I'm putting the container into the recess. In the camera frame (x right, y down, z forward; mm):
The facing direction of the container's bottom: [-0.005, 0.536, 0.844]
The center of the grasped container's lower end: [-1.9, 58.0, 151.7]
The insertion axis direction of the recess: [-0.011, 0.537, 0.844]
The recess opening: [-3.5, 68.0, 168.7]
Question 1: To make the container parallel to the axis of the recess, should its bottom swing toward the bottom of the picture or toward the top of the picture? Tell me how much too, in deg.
0°
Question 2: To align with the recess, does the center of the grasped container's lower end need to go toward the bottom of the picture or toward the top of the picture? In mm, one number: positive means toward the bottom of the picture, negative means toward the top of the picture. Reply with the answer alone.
-1
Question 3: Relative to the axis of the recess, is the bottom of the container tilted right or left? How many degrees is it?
0°
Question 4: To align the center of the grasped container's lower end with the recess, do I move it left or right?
Left
